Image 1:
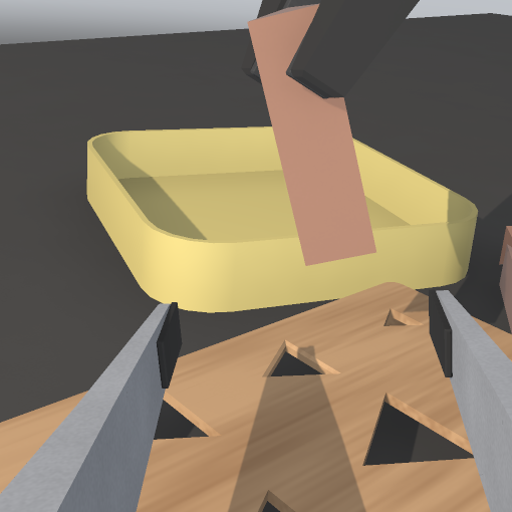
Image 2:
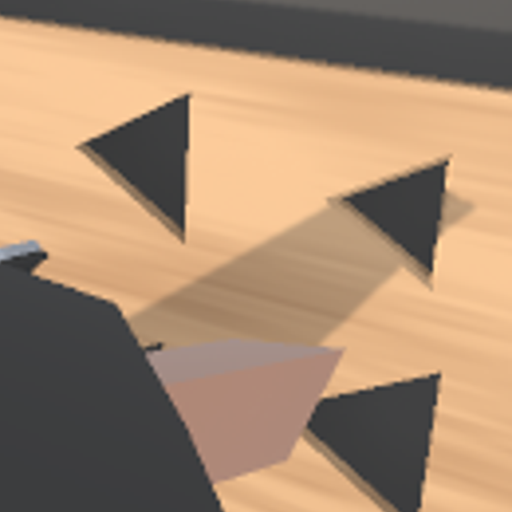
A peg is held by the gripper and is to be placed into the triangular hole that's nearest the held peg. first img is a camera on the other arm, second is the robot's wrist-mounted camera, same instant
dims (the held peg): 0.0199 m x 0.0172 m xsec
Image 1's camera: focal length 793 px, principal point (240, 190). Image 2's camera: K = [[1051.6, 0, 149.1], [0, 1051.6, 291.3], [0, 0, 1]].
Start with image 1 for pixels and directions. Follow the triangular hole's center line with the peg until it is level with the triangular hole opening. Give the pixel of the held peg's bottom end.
(325, 382)
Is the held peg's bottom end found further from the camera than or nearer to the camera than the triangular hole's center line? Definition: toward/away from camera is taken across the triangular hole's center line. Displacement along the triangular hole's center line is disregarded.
Nearer
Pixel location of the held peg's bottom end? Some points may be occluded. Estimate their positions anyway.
(340, 251)
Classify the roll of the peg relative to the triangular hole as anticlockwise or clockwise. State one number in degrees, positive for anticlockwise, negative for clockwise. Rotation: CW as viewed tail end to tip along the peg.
-16
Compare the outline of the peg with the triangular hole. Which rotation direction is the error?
Clockwise
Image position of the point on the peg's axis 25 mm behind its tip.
(321, 168)
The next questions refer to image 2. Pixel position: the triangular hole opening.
(402, 215)
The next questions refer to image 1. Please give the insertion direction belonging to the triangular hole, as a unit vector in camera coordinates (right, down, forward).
[-0.07, 0.95, 0.32]
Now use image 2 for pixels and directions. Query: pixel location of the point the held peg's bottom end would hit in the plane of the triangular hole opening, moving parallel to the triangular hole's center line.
(390, 284)
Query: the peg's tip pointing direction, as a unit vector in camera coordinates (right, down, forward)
[0.67, -0.07, 0.74]
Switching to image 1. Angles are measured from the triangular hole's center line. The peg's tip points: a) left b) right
b
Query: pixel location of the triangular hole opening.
(296, 362)
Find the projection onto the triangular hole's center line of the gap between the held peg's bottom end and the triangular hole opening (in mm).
42.5 mm
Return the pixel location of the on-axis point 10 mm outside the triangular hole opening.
(299, 334)
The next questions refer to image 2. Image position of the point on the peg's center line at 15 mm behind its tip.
(222, 397)
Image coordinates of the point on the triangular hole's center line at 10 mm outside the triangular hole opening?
(381, 233)
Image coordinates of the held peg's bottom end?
(286, 383)
